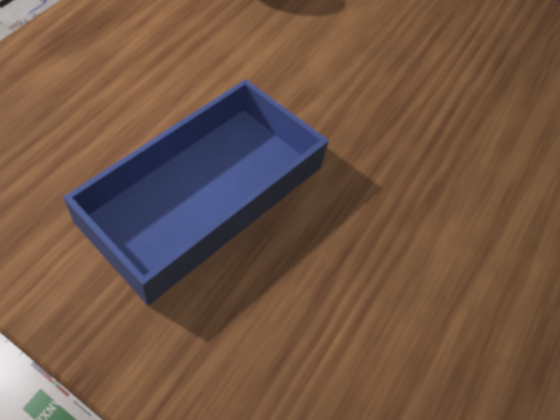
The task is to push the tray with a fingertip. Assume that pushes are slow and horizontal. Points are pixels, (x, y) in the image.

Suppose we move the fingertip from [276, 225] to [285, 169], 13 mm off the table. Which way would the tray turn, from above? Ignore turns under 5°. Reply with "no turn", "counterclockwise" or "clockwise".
counterclockwise

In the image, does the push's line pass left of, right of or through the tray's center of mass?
Right of it
